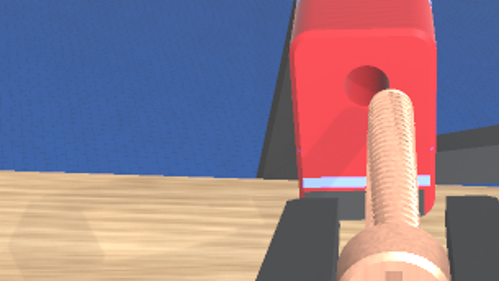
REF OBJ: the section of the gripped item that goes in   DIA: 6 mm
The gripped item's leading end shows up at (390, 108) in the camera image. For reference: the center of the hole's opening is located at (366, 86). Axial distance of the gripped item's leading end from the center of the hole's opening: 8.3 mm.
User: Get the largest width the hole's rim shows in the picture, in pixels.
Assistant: 46
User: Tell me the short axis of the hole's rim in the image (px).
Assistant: 41
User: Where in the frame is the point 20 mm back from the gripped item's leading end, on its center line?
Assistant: (392, 185)
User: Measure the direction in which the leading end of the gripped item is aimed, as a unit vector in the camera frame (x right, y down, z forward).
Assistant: [-0.01, -0.53, 0.85]
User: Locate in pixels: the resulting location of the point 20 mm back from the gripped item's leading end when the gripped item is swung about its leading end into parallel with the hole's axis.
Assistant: (393, 190)
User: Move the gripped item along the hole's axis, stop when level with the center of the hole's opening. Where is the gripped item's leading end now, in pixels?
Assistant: (389, 79)
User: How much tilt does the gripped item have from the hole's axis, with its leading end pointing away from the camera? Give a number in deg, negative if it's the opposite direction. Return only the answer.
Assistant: 2
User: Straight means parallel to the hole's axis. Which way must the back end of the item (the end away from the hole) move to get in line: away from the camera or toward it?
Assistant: Away from the camera
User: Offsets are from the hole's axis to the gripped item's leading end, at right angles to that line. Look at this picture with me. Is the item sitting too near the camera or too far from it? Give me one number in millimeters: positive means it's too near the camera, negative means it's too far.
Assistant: +1.0 mm
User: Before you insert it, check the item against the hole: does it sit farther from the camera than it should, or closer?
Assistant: Closer
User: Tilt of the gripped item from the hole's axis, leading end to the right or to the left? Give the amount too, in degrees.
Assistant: 0°
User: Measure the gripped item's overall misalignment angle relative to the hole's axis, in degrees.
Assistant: 2
